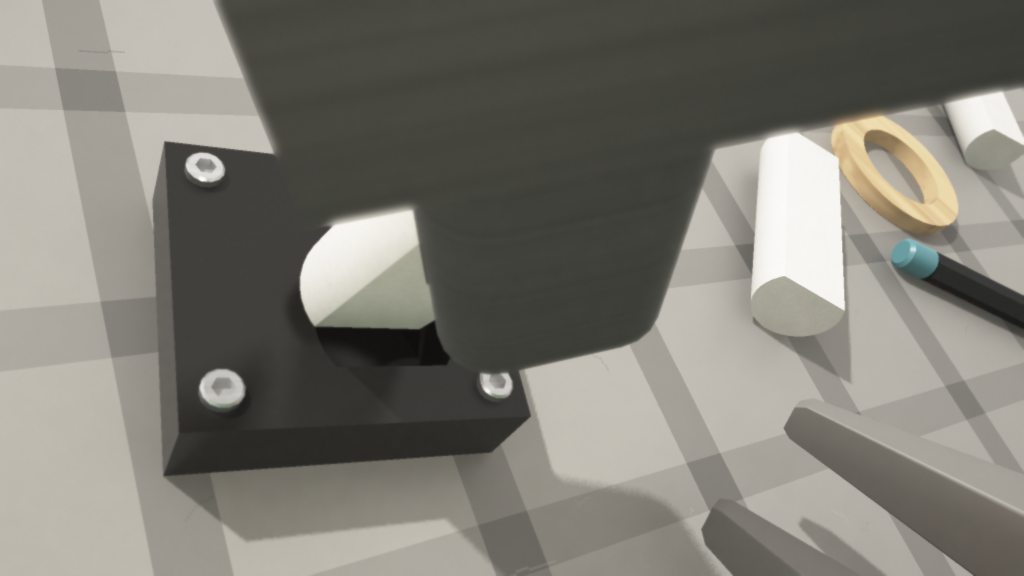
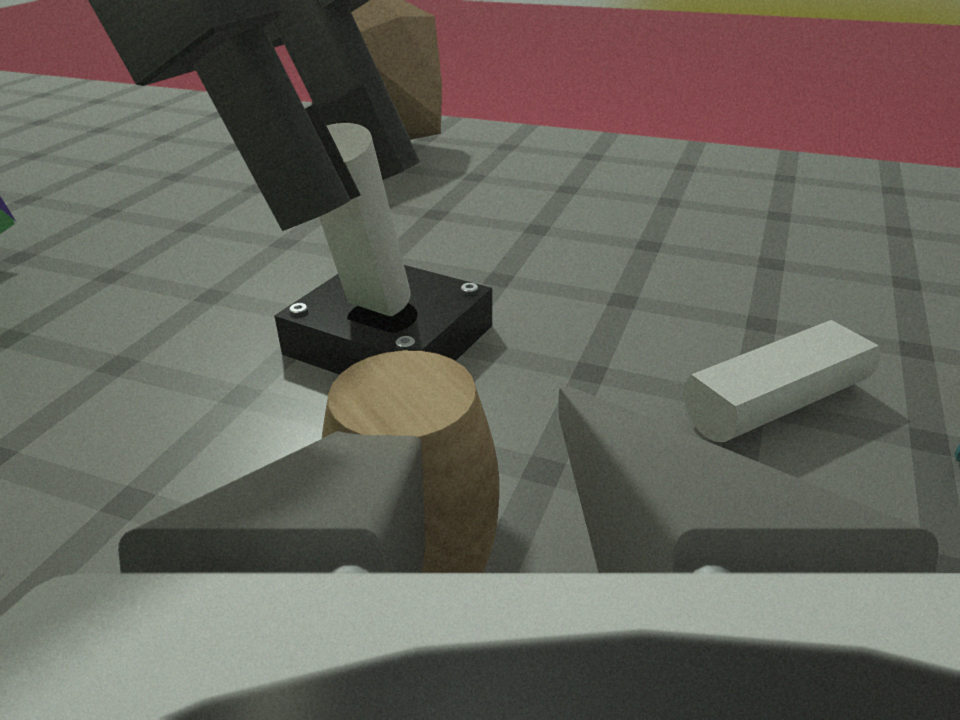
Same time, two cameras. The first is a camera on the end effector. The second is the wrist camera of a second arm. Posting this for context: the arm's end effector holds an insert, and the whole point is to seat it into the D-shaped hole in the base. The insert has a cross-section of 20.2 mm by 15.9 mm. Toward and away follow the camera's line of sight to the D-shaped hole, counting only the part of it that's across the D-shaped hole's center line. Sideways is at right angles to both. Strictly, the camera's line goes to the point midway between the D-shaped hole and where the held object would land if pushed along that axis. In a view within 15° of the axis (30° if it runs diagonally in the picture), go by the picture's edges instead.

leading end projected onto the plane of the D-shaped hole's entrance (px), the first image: [358, 303]
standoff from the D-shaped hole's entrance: 3.7 mm
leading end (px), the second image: [379, 297]

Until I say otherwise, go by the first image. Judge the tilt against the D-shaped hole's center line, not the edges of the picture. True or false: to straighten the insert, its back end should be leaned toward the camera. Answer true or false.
false

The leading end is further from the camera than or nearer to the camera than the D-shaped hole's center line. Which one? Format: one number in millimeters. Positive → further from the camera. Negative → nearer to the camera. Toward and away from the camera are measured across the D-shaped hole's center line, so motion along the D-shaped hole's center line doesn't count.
1.1
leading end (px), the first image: [366, 290]
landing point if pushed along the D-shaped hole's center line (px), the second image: [380, 307]
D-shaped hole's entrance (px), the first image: [386, 326]
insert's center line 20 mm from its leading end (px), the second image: [364, 249]
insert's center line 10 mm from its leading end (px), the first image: [392, 270]
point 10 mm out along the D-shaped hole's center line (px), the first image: [409, 292]
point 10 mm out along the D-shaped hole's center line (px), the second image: [379, 288]
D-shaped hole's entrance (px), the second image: [382, 316]

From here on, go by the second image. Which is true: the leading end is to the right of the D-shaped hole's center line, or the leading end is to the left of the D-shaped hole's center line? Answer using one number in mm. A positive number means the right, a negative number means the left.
-0.4
